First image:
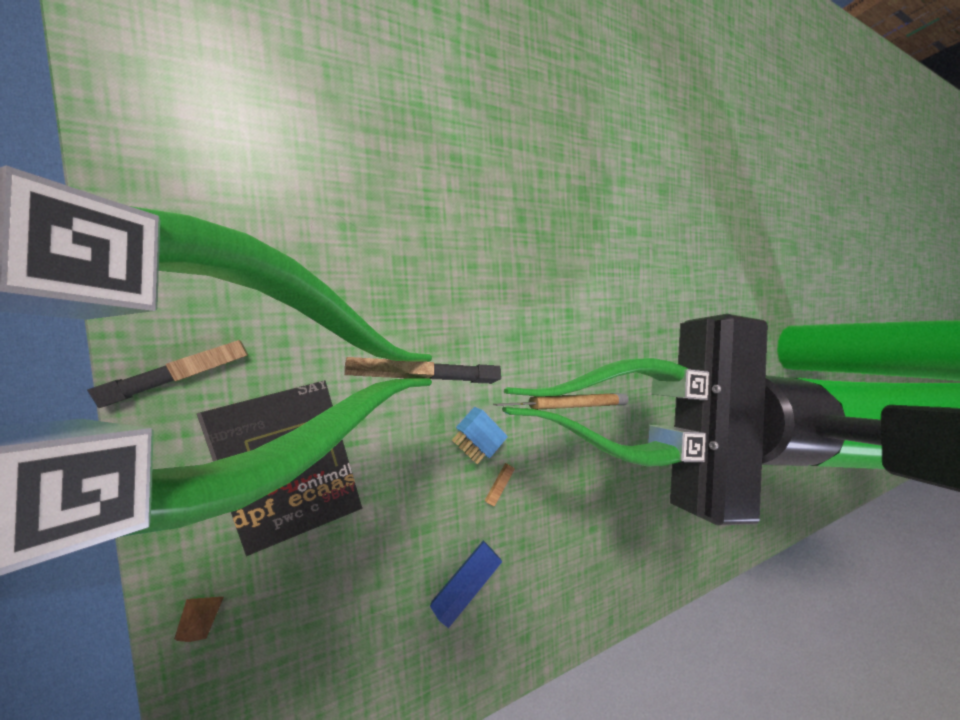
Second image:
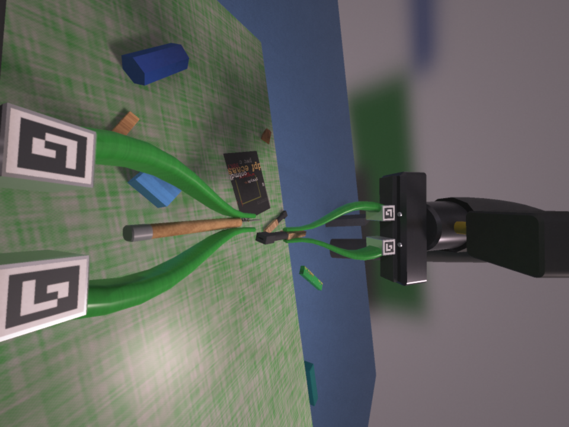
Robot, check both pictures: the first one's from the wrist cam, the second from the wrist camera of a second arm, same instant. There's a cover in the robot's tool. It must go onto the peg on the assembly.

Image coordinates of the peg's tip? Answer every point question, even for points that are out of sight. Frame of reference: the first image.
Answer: x=495, y=404
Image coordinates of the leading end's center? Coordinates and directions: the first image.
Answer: x=496, y=374
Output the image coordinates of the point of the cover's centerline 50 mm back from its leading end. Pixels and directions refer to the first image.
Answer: x=401, y=369
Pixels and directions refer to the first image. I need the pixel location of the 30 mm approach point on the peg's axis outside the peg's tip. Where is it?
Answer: x=441, y=407
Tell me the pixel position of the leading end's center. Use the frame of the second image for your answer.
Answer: x=260, y=238
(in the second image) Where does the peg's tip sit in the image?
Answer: x=258, y=219
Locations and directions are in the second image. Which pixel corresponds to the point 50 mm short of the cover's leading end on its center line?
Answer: x=291, y=234
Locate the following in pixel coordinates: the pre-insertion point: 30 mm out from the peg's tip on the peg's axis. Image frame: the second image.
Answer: x=278, y=217
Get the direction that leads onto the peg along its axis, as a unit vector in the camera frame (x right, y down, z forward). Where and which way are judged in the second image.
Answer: [-0.54, 0.04, -0.84]
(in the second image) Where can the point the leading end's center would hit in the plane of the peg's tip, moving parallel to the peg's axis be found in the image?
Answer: x=260, y=238
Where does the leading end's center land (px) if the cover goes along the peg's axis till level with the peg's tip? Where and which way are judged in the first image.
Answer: x=496, y=374
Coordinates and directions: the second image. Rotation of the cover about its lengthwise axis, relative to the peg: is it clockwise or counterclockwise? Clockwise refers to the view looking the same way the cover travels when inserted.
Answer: counterclockwise
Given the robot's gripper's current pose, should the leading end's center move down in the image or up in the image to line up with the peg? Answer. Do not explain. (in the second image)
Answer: up
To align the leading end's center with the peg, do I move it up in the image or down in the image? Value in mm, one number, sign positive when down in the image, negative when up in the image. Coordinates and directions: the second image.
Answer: -15.9
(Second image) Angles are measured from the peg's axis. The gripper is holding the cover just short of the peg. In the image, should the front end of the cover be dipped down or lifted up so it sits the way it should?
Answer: down
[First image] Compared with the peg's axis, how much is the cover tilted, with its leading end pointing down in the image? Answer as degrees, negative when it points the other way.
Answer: +3
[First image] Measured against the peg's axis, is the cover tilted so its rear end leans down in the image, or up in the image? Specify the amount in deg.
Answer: up, 3°
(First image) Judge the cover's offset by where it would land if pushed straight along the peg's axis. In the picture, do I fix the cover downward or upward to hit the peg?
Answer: Fix it downward in the picture.
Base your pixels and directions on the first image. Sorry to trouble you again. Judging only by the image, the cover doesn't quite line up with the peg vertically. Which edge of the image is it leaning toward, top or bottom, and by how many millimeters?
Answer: Top, 15.7 mm
